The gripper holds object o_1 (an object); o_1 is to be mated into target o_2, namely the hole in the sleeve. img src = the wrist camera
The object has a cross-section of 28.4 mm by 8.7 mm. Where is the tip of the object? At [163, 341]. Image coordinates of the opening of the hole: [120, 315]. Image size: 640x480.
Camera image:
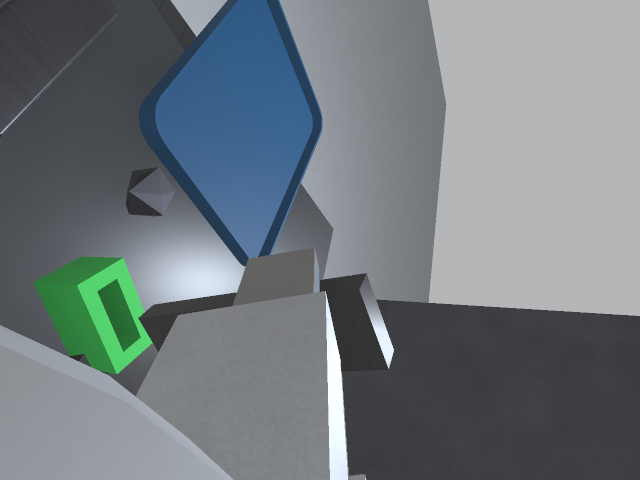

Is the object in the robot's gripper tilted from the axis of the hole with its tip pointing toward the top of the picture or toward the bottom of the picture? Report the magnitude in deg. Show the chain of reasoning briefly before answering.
Tip at [163, 341]
50 mm back along its center line: [271, 331]
If it were straight, that would be at [276, 356]
The difference has a component of 24.2 px toward the top of the picture
At about 3.09 px/mm, that's 24.2 / 3.09 = 7.8 mm
Its rear end leans asin(7.8 / 50) = 9° that way, so its tip points toward the bottom of the picture
=> 9° down
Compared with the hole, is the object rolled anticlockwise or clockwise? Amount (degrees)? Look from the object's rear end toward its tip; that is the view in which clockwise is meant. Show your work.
Across its tip, its midline runs from [145, 311] to [180, 370]
Matched to the hole, that would run from [146, 310] to [179, 371]
So it's rolled about 2° anticlockwise
=> 2° anticlockwise
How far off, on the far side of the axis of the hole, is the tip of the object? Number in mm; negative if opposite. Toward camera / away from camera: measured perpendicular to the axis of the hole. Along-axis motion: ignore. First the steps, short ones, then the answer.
Tip at [163, 341], hole at [120, 315]
Gap along the axis ≈ 28.7 mm
Pushed straight in, it lands at [110, 334]
Its miss has a component of 4.9 px nearer to the camera
Scale that way ≈ 1.98 px/mm
Offset = 4.9 / 1.98 = 2.5 mm
=> -2.5
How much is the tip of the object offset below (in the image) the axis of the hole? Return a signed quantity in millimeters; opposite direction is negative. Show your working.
Tip at [163, 341], hole at [120, 315]
Gap along the axis ≈ 28.7 mm
Pushed straight in, it lands at [110, 334]
Its miss has a component of 20.0 px toward the bottom of the picture
Scale that way ≈ 2.49 px/mm
Offset = 20.0 / 2.49 = 8.0 mm
=> 8.0
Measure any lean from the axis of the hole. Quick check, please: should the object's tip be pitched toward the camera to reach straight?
Yes
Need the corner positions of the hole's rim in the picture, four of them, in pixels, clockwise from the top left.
[97, 291], [117, 278], [140, 337], [123, 352]
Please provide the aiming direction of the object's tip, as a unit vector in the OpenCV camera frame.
[-0.88, 0.17, 0.44]
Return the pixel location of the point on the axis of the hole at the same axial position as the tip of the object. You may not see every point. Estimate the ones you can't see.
[172, 321]
